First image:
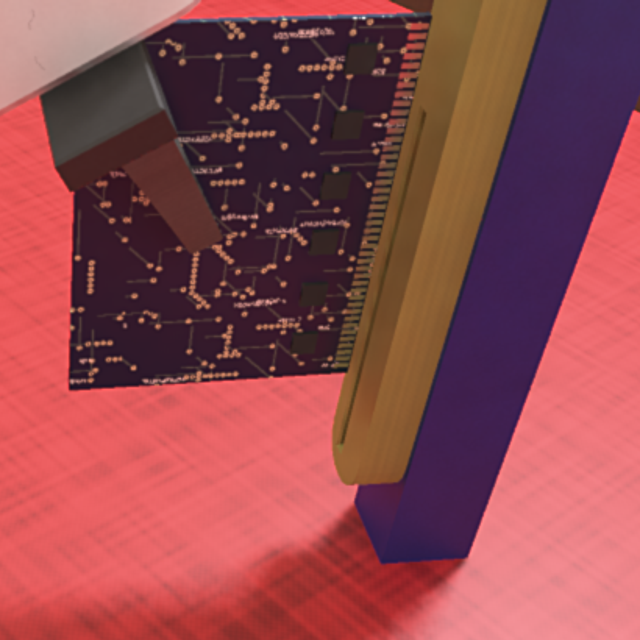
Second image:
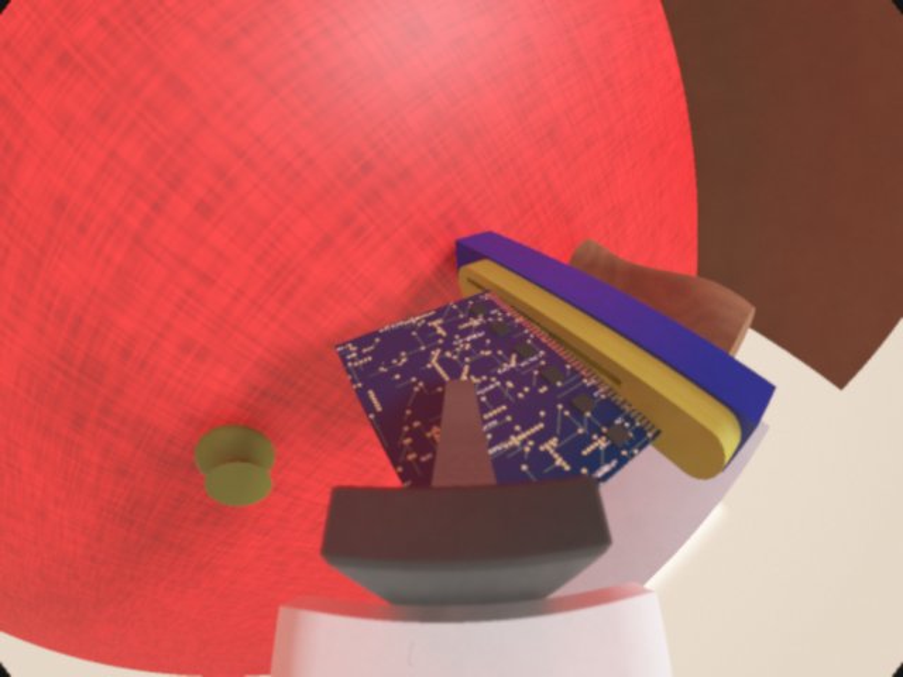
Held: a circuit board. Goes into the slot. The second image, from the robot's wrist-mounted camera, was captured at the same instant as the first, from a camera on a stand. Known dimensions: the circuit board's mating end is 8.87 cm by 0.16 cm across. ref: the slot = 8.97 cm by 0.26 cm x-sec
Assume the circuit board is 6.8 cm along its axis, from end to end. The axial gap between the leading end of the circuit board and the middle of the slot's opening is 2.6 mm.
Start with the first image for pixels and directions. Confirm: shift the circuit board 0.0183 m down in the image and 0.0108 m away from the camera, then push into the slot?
No. Turn the circuit board 3° counterclockwise, as seen from its rear end. Then make that move, and push it straight in.
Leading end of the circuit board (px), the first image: [384, 213]
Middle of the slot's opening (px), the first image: [376, 298]
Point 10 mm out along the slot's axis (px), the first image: [334, 299]
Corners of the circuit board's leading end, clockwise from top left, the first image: [427, 22], [430, 26], [349, 366], [347, 361]
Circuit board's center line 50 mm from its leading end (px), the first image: [156, 224]
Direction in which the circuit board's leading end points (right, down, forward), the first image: [0.99, -0.07, 0.13]
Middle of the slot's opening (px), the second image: [528, 320]
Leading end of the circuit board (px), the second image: [563, 348]
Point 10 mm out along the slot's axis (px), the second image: [508, 329]
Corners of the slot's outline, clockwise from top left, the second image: [466, 276], [617, 379], [615, 385], [466, 281]
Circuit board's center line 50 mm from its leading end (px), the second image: [433, 411]
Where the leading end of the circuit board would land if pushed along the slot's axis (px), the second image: [568, 345]
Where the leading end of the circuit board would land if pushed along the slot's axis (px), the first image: [395, 213]
